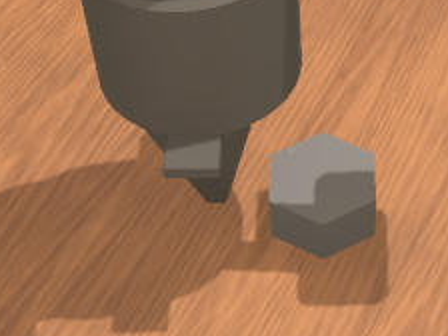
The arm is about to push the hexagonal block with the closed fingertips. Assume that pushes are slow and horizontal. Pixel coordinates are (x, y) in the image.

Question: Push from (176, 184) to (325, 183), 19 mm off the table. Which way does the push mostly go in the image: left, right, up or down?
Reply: right

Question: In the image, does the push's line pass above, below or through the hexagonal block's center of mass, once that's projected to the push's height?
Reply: Through it

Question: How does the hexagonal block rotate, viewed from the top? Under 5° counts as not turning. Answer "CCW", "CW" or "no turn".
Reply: no turn
